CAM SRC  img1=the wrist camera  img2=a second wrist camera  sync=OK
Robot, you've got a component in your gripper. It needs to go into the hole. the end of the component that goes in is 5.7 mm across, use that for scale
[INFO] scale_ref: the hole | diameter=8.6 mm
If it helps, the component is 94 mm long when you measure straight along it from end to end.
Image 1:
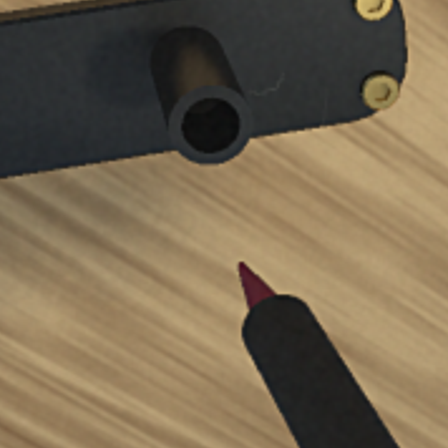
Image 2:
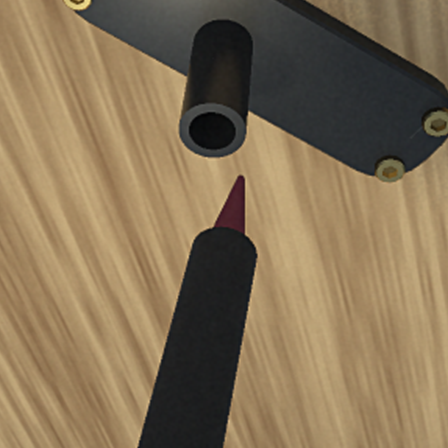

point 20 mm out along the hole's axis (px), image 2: (203, 202)
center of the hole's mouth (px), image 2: (212, 131)
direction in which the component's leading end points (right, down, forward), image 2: [0.24, -0.55, 0.80]
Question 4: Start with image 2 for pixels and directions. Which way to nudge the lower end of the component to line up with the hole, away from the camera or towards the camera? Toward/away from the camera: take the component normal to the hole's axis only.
away
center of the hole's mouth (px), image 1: (211, 125)
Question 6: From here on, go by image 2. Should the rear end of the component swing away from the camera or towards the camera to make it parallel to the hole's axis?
away
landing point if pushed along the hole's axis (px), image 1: (217, 195)
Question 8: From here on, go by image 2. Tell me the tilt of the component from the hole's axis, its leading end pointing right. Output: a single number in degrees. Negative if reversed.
+5
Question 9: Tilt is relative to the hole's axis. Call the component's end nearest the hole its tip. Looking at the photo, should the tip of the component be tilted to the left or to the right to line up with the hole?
To the left.
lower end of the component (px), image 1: (241, 265)
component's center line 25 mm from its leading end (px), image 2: (217, 284)
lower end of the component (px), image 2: (240, 177)
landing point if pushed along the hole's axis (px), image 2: (247, 90)
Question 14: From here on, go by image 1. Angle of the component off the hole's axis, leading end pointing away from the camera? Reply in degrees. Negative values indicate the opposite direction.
-2
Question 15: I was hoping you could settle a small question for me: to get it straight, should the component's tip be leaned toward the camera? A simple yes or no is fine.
No
